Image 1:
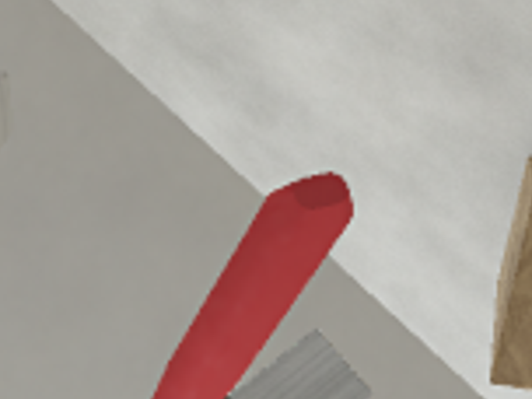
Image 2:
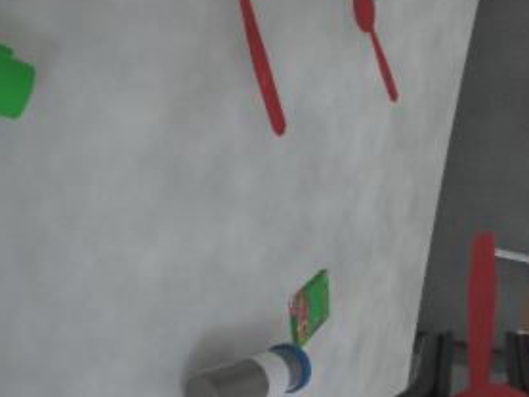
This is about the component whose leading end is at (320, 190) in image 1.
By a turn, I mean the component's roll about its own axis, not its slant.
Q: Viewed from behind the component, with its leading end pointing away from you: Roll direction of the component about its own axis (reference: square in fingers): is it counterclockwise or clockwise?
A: counterclockwise
